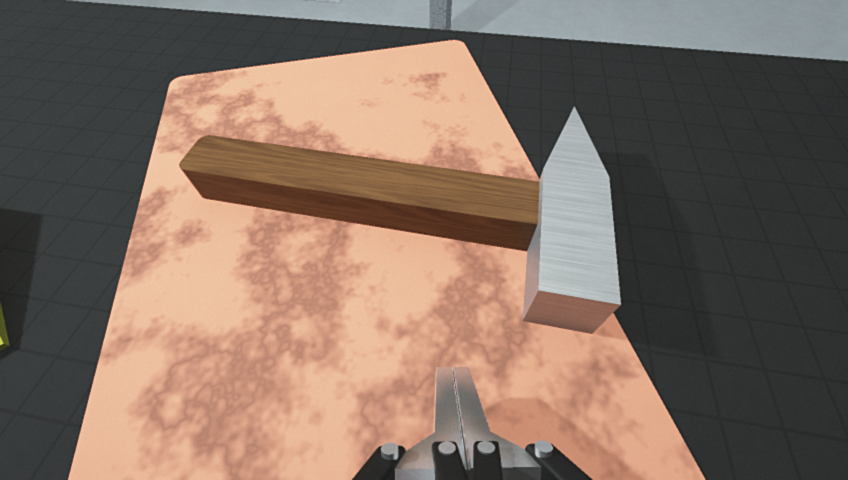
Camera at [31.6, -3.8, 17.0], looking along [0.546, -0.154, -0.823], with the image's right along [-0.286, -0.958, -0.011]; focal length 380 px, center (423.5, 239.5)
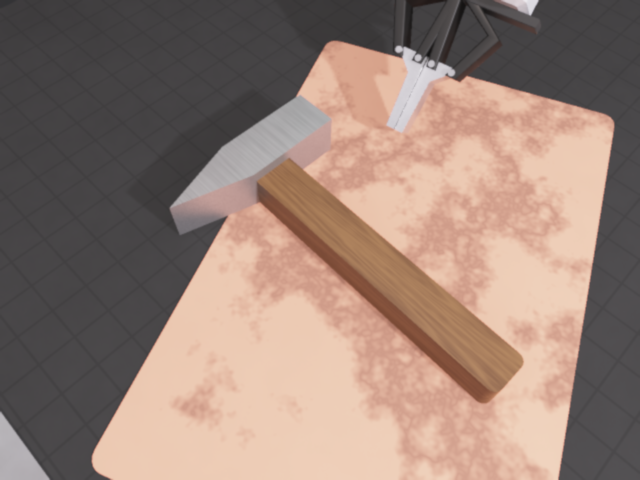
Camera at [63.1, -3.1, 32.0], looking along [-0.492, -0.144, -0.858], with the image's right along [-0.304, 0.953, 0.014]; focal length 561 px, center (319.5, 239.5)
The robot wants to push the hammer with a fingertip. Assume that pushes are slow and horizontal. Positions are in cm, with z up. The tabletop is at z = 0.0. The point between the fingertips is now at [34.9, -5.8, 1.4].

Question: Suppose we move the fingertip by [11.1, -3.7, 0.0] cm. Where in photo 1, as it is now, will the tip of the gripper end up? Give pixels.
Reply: [449, 173]

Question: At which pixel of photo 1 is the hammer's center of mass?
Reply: [545, 220]

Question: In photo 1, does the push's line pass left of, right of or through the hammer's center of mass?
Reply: Left of it

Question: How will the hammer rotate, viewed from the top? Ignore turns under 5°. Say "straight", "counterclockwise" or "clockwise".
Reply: clockwise
